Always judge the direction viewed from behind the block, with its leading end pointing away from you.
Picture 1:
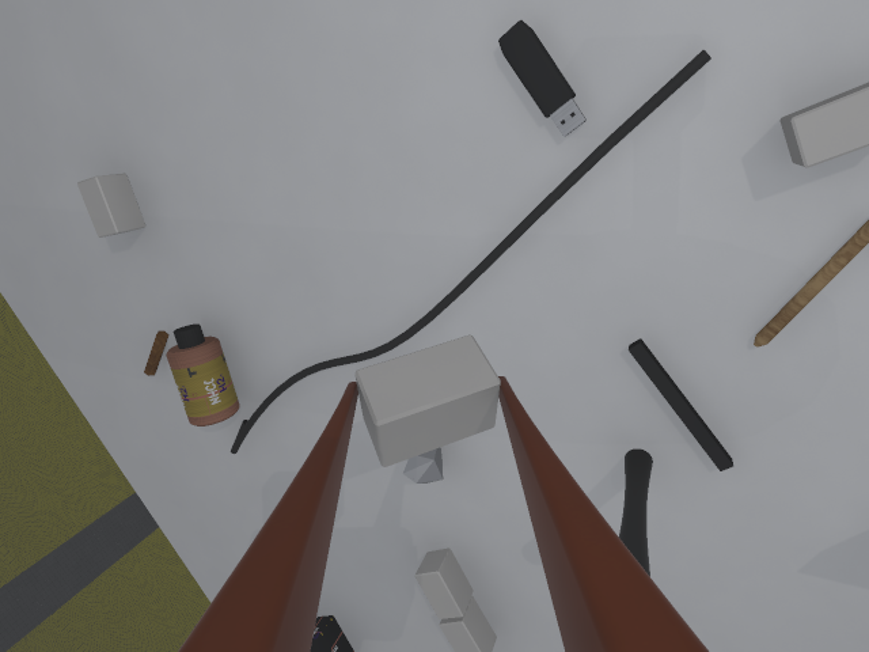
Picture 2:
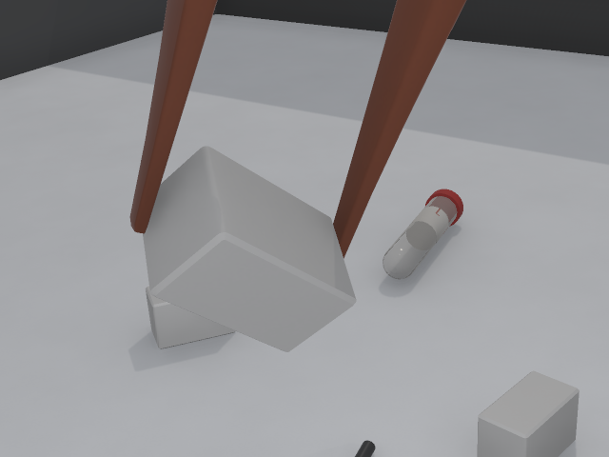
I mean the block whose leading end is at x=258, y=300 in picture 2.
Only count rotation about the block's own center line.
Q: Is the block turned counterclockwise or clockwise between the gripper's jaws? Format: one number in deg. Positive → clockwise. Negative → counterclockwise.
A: -20
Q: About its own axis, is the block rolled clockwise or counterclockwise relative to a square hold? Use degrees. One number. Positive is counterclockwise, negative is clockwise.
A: 20
